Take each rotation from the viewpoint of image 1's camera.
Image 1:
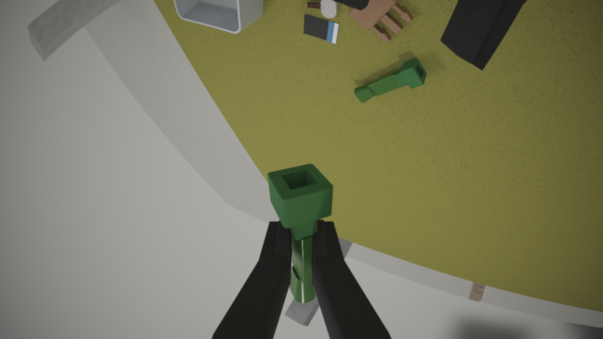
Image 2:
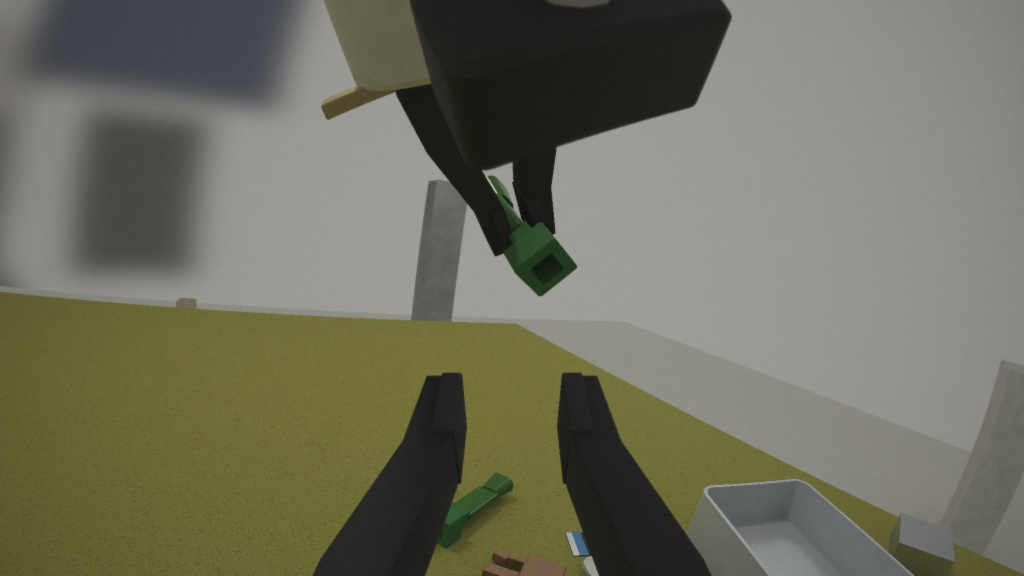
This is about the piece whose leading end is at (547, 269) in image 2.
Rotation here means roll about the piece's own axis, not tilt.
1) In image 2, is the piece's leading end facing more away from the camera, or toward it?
toward
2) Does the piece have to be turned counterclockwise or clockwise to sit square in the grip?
clockwise
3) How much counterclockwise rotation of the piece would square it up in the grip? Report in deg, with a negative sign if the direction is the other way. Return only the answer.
-22
